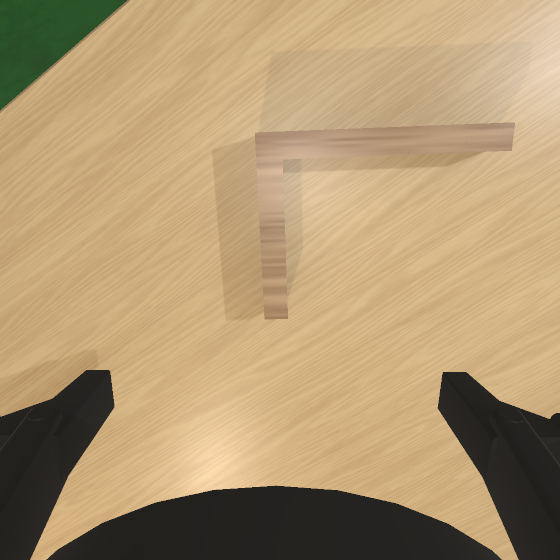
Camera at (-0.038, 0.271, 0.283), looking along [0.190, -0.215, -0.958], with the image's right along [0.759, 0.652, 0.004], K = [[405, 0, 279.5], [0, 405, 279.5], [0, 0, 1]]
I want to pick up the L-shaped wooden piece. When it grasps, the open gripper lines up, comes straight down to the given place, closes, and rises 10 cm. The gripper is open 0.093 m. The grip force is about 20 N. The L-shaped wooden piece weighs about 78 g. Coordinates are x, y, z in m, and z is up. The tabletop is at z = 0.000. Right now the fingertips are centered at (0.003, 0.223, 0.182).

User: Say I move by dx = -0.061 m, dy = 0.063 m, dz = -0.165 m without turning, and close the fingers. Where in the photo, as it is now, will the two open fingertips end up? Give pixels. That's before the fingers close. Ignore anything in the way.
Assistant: (192, 116) and (344, 118)

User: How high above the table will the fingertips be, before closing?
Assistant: 0.017 m

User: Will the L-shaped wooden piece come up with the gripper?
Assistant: No.

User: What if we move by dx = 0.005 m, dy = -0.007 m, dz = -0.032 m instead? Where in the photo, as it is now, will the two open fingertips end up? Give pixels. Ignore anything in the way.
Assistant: (148, 362) and (402, 364)

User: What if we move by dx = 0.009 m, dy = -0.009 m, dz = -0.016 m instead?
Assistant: (140, 395) and (420, 397)
